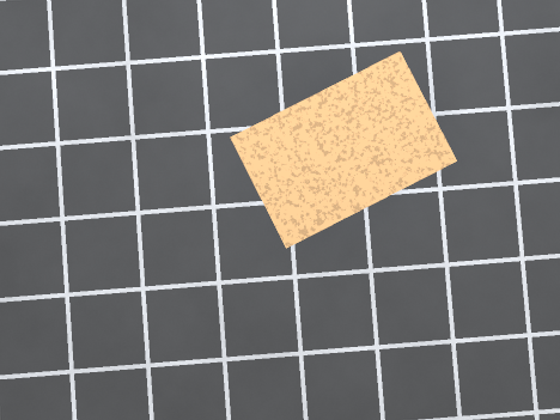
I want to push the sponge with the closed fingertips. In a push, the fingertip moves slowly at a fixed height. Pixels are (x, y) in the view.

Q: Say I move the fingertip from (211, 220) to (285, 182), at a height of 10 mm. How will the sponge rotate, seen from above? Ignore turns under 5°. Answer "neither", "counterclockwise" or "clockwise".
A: neither
